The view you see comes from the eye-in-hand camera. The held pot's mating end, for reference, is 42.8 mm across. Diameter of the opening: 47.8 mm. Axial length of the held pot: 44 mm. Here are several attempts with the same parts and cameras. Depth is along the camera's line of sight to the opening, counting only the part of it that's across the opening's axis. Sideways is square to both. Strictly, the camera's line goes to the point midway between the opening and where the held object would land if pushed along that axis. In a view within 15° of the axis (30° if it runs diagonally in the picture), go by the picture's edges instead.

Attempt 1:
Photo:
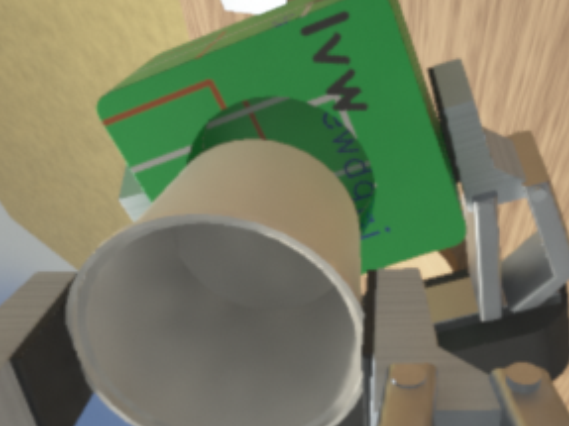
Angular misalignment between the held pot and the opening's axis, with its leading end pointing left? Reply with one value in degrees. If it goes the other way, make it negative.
0
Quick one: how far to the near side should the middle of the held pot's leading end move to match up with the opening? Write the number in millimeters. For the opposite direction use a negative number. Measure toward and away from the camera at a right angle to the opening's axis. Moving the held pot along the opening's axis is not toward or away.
0.4
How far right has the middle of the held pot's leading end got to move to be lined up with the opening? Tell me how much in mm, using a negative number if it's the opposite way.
0.5
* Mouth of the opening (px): (281, 191)
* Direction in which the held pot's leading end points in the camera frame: [-0.01, -0.54, 0.84]

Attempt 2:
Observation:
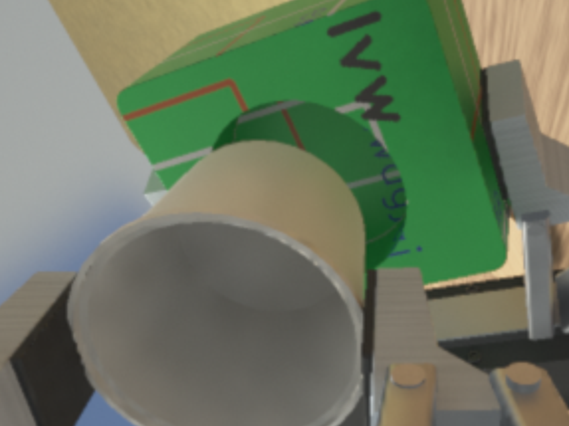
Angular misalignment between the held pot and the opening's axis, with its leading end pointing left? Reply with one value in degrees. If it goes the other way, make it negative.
4
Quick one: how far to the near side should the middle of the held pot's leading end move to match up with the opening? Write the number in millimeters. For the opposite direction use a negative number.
5.7
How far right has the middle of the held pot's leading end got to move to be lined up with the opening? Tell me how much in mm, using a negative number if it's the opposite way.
3.3
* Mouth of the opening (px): (305, 200)
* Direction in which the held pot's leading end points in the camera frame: [0.02, -0.53, 0.85]

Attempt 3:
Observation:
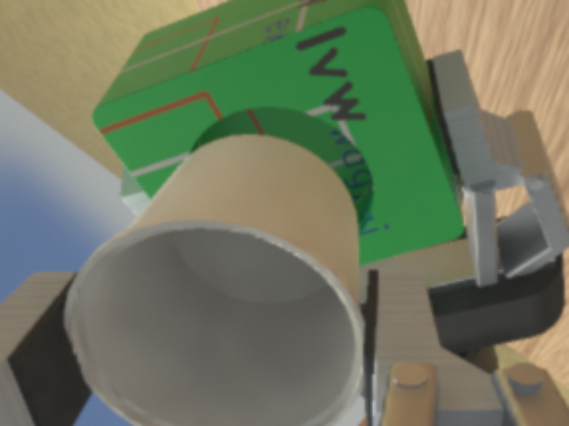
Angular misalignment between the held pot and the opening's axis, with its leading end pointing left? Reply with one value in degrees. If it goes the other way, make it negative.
-2
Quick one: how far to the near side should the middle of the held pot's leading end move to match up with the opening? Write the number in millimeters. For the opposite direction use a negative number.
-6.5
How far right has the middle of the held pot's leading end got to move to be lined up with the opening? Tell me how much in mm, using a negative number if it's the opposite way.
2.7
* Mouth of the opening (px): (281, 192)
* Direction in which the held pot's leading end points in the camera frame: [-0.01, -0.57, 0.82]

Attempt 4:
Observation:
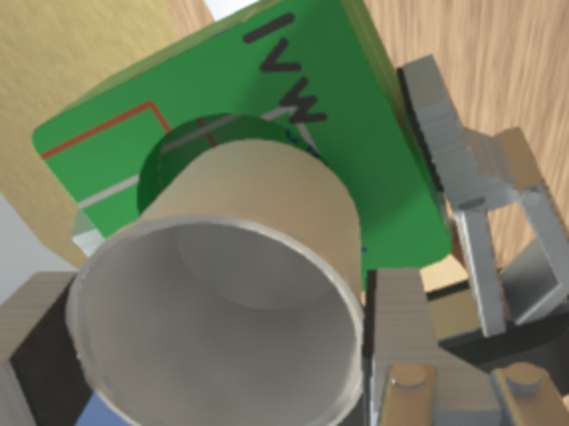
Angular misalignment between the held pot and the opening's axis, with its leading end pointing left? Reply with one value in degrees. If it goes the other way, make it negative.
0
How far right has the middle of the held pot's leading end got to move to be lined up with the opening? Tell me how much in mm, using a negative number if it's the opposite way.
-5.8
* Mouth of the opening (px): (242, 216)
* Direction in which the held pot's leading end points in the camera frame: [-0.01, -0.54, 0.84]

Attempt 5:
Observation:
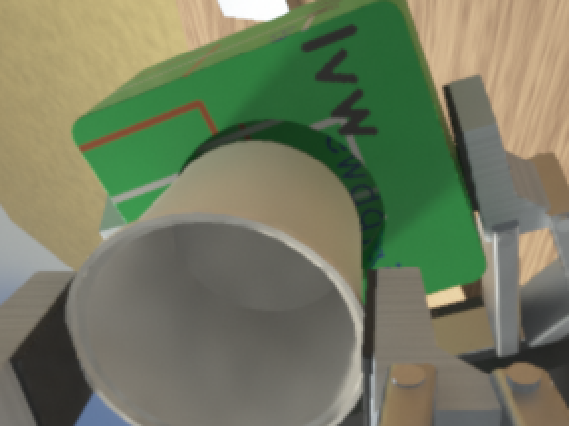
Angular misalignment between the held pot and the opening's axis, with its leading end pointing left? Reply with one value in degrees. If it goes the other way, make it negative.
0
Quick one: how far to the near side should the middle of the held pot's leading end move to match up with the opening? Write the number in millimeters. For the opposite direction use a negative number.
2.5
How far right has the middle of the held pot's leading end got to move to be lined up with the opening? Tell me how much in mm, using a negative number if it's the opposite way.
2.3
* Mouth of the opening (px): (280, 223)
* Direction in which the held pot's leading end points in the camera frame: [-0.01, -0.53, 0.85]

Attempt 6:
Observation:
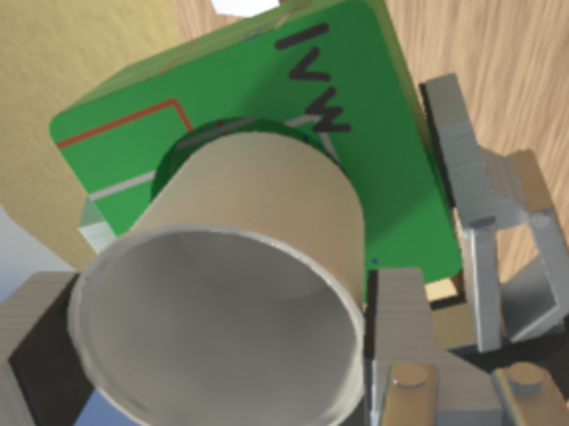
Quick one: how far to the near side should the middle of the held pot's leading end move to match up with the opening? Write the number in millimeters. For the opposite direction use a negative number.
-2.3
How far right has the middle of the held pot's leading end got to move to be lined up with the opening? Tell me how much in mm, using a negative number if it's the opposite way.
-2.6
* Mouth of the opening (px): (256, 219)
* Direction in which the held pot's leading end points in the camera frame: [0.01, -0.59, 0.81]

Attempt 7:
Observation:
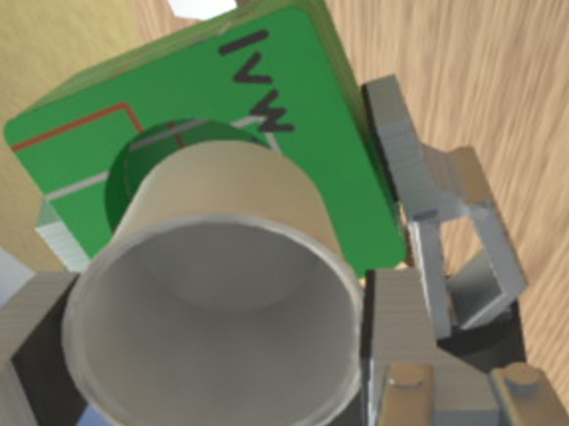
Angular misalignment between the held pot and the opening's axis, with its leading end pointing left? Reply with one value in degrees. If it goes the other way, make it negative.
7
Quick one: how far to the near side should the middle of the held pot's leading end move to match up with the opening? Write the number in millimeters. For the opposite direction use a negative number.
-5.2
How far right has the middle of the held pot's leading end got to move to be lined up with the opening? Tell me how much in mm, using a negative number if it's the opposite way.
-6.5
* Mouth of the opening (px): (207, 216)
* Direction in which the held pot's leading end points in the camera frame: [-0.19, -0.53, 0.83]

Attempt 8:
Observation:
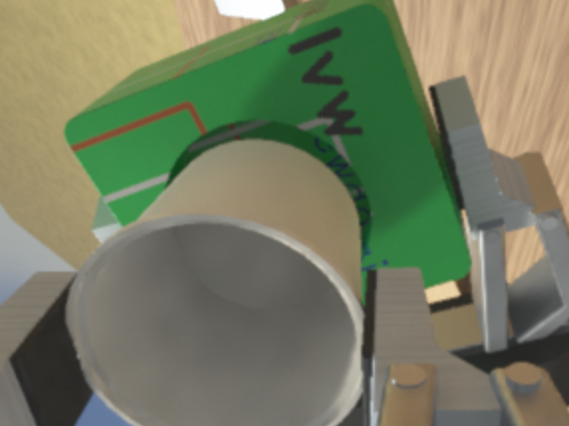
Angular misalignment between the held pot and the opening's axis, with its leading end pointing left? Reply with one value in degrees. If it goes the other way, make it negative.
0
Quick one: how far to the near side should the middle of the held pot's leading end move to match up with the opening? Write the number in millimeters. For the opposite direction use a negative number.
0.0
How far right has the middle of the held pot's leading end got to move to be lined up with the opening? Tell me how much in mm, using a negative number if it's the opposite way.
0.0
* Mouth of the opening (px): (268, 221)
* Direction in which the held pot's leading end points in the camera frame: [-0.01, -0.54, 0.84]
